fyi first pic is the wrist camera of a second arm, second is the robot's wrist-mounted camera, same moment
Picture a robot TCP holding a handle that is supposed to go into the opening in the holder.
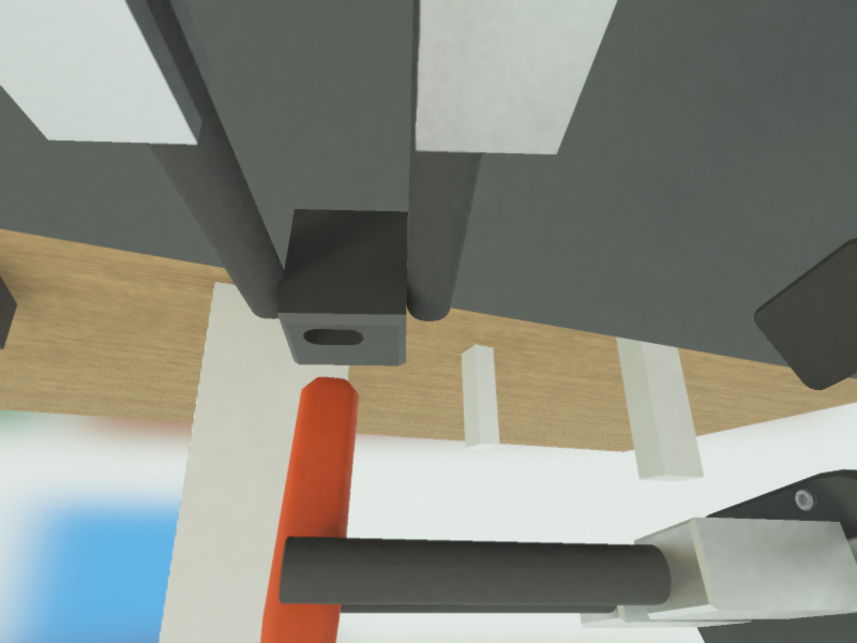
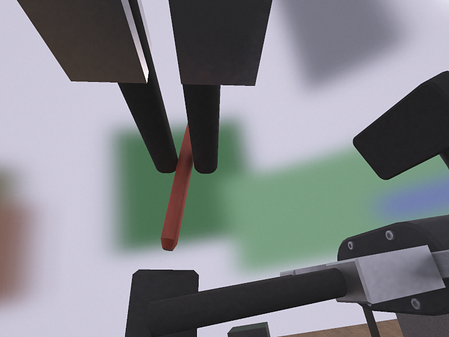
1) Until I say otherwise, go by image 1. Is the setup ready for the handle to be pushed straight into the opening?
Not yet. Swing the handle's back end 7.3° away from the camera, pivoting on its leading end. Roll it 8.0° counterclockwise, as seen from its back end. Move the handle 1 mm left and 6 mm toward the camera. Then push it straight in.
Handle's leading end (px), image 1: (331, 381)
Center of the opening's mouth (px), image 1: (333, 337)
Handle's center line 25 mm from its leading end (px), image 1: (320, 467)
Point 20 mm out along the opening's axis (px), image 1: (327, 404)
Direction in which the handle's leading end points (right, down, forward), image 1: [-0.01, -0.77, 0.64]
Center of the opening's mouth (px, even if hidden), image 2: (177, 272)
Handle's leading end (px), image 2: (167, 249)
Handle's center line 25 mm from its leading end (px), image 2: (177, 202)
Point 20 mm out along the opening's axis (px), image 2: (180, 231)
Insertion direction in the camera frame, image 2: [0.00, 0.91, -0.41]
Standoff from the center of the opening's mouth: 11 mm
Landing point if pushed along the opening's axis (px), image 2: (165, 272)
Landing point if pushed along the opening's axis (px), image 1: (335, 347)
